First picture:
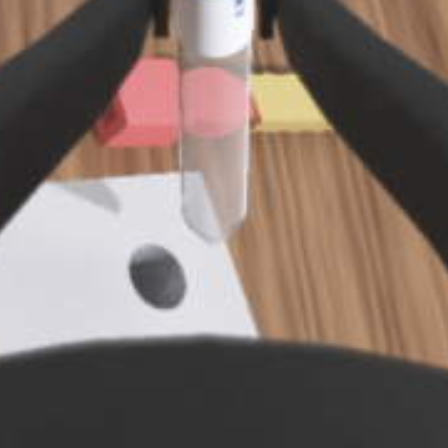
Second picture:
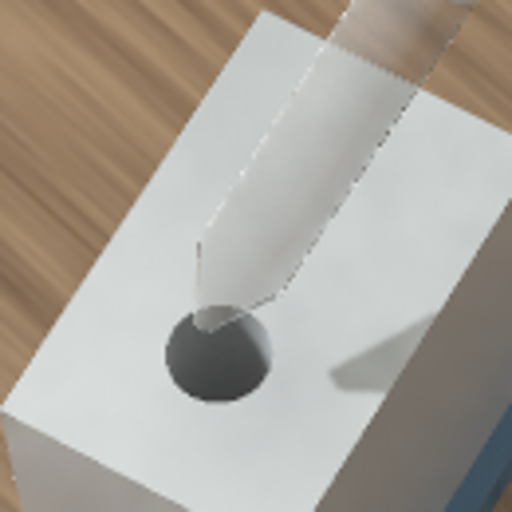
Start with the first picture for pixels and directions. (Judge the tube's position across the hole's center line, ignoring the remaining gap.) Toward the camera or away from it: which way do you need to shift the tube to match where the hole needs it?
Toward
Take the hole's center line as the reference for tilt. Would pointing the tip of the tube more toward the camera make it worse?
No
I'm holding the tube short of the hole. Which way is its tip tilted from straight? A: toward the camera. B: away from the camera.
B
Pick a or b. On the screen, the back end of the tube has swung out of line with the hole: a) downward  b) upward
b
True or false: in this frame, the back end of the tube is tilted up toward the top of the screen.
True
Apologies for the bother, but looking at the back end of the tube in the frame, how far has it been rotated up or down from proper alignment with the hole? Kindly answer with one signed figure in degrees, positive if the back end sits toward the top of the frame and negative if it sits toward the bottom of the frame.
+25°
